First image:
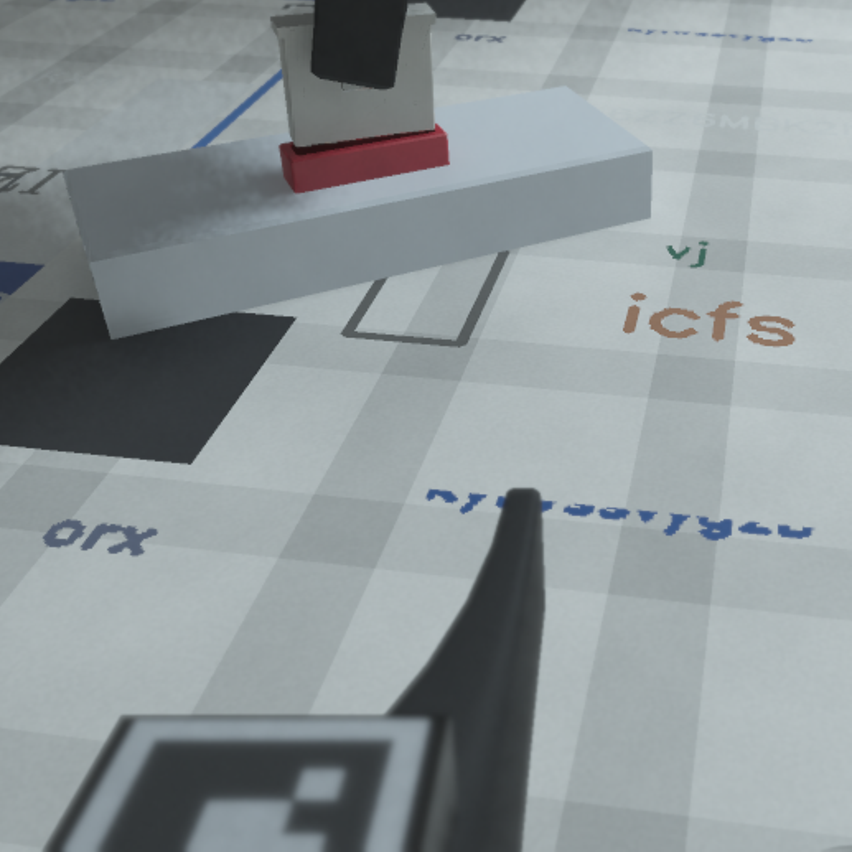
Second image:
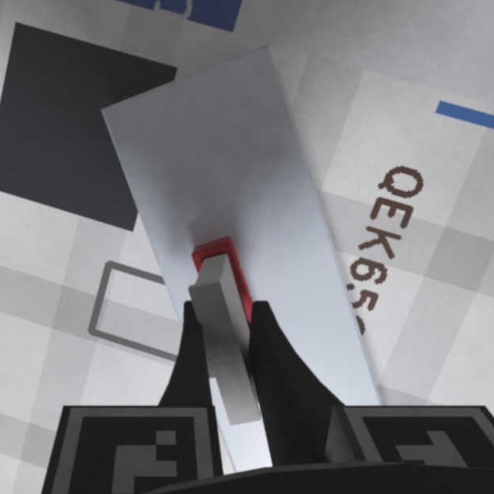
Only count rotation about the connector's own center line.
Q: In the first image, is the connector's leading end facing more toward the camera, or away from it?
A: away

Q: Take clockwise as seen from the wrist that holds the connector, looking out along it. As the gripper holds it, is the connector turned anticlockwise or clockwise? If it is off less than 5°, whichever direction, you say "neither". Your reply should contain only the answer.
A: anticlockwise

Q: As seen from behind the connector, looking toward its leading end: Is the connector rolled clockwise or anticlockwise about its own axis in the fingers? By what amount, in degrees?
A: anticlockwise, 17°
